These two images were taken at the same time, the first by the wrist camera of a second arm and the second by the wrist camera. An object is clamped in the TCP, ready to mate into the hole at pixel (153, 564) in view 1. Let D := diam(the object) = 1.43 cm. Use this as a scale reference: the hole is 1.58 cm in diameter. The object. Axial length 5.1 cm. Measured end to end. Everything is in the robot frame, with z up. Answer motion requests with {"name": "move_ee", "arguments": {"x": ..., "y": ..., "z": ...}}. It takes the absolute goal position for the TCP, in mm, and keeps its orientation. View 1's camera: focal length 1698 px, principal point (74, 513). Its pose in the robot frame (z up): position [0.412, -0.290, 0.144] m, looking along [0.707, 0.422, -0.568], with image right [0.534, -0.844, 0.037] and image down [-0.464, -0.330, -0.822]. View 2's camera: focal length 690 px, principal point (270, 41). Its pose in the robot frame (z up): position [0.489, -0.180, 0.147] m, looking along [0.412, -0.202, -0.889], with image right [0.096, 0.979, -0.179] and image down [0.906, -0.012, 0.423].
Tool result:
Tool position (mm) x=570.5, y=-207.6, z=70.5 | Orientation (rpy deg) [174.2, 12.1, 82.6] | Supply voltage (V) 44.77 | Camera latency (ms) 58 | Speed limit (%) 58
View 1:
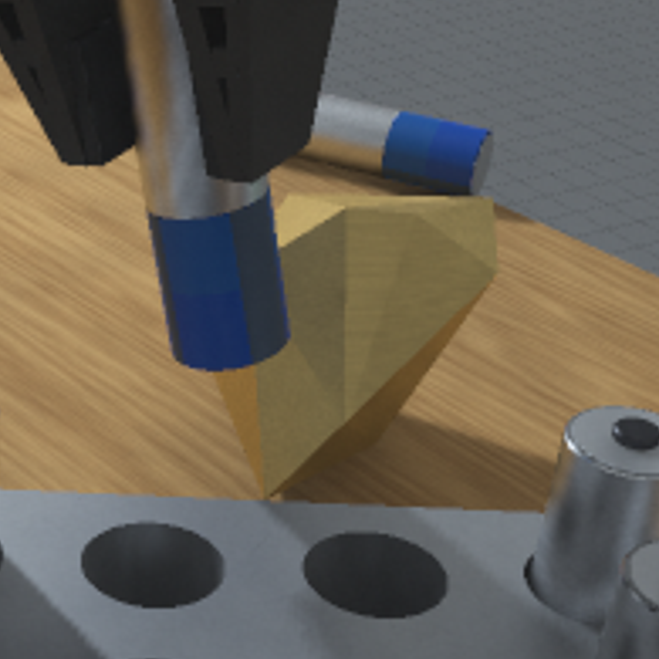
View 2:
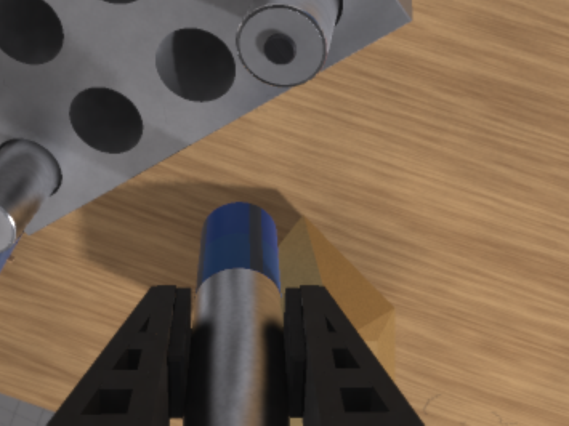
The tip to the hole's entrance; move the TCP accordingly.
{"name": "move_ee", "arguments": {"x": 540.3, "y": -215.1, "z": 59.3}}
